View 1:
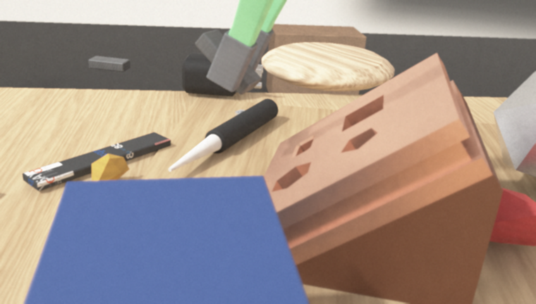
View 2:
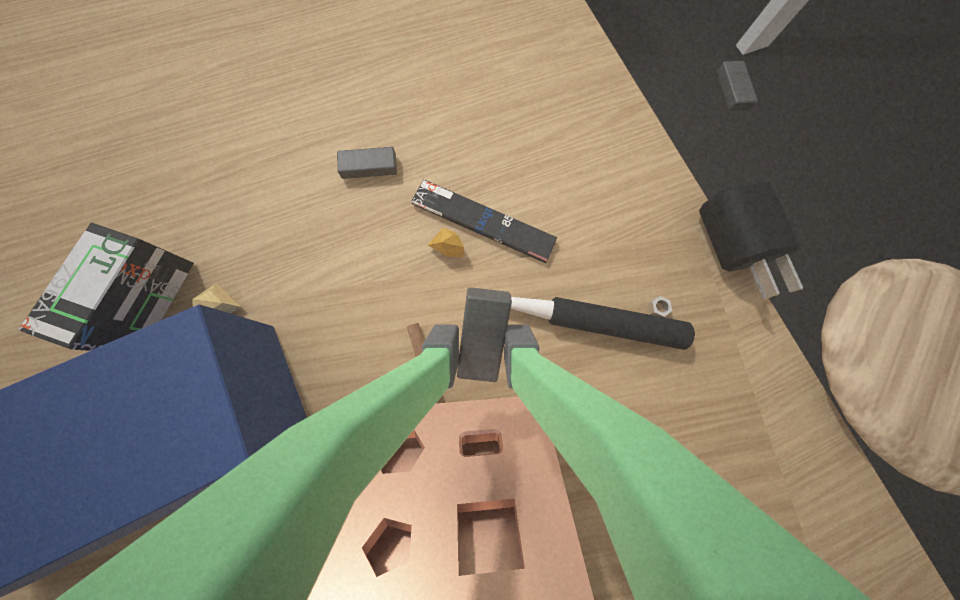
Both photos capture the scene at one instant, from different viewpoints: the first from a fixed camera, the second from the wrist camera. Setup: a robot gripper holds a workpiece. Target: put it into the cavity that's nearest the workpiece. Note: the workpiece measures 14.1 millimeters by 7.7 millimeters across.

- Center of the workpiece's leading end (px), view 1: (251, 87)
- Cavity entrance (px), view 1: (303, 146)
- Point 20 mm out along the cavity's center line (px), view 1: (279, 111)
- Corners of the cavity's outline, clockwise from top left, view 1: (298, 144), (313, 136), (308, 148), (293, 157)
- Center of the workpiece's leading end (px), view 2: (477, 374)
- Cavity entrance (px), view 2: (480, 442)
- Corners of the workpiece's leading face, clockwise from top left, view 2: (459, 367), (495, 370), (495, 382), (458, 378)
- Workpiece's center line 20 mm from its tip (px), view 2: (484, 325)
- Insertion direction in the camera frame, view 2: [0.02, 0.79, 0.61]
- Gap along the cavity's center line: 36 mm
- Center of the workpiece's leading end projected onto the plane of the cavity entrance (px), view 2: (479, 432)
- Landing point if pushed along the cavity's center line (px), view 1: (295, 150)

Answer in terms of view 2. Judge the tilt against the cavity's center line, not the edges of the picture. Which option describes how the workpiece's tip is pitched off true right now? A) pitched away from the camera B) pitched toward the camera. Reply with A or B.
B

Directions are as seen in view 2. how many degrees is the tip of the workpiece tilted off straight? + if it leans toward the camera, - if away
+12°

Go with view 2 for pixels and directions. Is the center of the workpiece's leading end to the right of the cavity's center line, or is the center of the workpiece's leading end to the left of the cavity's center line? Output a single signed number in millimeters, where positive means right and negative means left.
0

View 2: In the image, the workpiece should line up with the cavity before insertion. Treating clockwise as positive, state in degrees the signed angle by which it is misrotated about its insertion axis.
+5°

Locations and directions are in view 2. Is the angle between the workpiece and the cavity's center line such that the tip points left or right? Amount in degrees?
9° left

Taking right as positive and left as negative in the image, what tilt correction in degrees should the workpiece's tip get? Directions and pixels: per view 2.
9°

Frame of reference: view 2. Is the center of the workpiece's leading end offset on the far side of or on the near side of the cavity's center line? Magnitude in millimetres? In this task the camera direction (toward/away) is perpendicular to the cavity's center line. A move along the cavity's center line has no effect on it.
4 mm to the far side

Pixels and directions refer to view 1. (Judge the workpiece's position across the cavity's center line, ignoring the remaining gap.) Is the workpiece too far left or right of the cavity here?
left

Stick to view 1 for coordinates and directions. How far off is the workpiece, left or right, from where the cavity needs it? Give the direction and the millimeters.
4 mm left

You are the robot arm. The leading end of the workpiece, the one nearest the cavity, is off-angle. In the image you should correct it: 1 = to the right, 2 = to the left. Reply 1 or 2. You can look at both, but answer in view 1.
2
